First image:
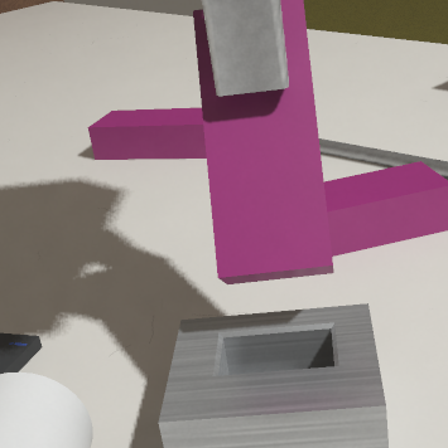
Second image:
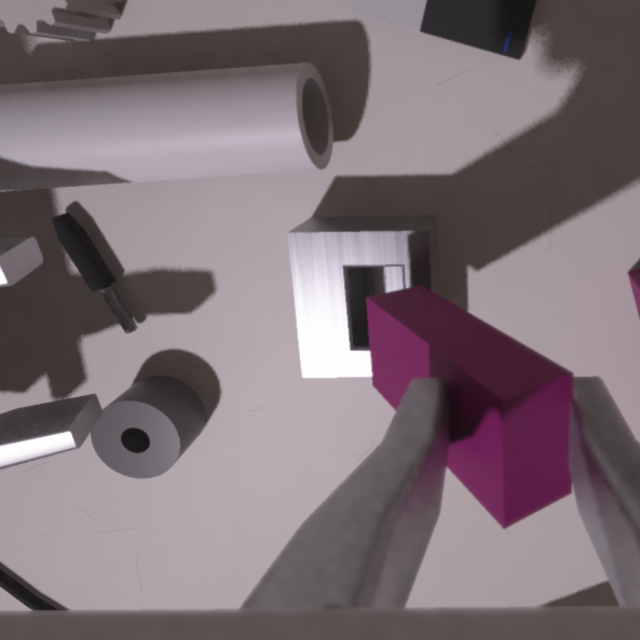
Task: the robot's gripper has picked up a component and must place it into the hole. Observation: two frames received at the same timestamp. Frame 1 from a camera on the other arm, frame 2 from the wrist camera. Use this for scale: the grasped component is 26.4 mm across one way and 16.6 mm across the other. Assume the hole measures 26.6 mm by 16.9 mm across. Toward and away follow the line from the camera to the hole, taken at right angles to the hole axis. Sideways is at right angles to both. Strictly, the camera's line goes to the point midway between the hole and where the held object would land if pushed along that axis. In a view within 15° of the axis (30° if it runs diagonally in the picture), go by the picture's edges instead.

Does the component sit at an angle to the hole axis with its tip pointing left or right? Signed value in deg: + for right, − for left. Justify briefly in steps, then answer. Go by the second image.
Tip at x=397, y=334
50 mm back along its center line: x=495, y=414
If it were straight, that would be at x=352, y=444
The difference has a component of 120.1 px right
At about 4.9 px/mm, that's 120.1 / 4.9 = 24.5 mm
Its rear end leans asin(24.5 / 50) = 29° that way, so its tip points left
Answer: -29
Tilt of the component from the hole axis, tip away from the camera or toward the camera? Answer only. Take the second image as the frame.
away
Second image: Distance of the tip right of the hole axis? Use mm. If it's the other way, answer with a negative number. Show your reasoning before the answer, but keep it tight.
Tip at x=397, y=334, hole at x=376, y=308
Gap along the axis ≈ 14.7 mm
Pushed straight in, it lands at x=405, y=314
Its miss has a component of 28.5 px right
Scale that way ≈ 3.24 px/mm
Offset = 28.5 / 3.24 = 8.8 mm
Answer: 8.8
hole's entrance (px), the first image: x=275, y=348
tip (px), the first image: x=277, y=275
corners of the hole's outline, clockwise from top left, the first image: x=222, y=334, x=330, y=325, x=334, y=363, x=217, y=373
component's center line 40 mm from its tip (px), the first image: x=261, y=113
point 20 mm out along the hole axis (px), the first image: x=266, y=273
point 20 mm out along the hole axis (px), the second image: x=361, y=336
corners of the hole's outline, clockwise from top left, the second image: x=346, y=268, x=401, y=267, x=405, y=347, x=352, y=348
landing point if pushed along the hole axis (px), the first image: x=284, y=328
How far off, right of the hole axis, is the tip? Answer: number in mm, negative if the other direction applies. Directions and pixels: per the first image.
2.7
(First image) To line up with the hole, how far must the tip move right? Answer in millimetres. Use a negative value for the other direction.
-2.7
